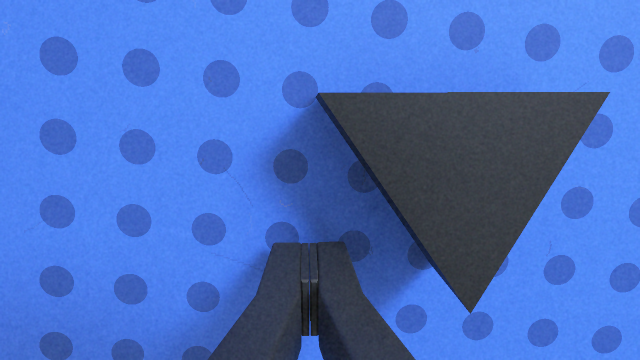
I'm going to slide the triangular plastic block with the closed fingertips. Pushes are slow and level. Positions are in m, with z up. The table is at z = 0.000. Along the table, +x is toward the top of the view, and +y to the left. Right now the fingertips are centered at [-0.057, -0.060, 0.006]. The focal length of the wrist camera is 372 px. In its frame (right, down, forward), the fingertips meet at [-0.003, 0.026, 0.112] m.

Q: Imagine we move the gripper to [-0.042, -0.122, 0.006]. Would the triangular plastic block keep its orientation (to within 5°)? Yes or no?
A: No

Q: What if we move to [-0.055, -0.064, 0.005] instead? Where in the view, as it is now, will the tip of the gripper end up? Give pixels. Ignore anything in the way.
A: [320, 262]

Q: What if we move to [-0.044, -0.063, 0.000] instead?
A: [318, 222]

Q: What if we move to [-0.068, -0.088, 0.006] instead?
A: [398, 301]
